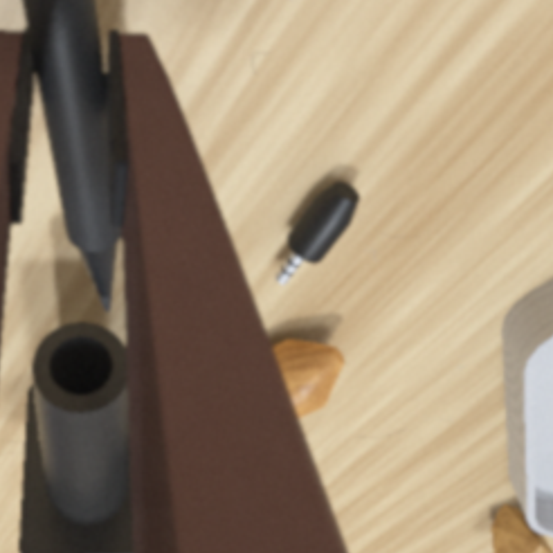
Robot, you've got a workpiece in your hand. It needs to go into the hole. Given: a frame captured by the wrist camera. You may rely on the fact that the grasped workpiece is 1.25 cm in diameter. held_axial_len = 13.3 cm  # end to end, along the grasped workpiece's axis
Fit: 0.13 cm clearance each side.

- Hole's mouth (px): (80, 365)
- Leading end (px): (107, 309)
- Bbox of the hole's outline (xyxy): [48, 336, 113, 395]
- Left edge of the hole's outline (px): (48, 366)
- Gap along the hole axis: 11.2 mm
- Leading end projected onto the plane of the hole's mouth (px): (108, 338)

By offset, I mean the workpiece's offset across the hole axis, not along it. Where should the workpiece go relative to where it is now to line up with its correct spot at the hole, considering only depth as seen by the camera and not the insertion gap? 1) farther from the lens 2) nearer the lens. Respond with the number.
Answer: 2

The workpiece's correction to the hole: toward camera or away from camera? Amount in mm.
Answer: Toward camera, 6.7 mm.

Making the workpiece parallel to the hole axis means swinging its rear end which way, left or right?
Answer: Right

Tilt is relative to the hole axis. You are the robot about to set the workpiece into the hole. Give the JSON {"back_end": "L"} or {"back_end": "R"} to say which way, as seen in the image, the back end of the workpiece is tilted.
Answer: {"back_end": "L"}

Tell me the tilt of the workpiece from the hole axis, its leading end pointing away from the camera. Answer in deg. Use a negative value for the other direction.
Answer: 0

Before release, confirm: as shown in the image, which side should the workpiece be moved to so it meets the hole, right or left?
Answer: Left
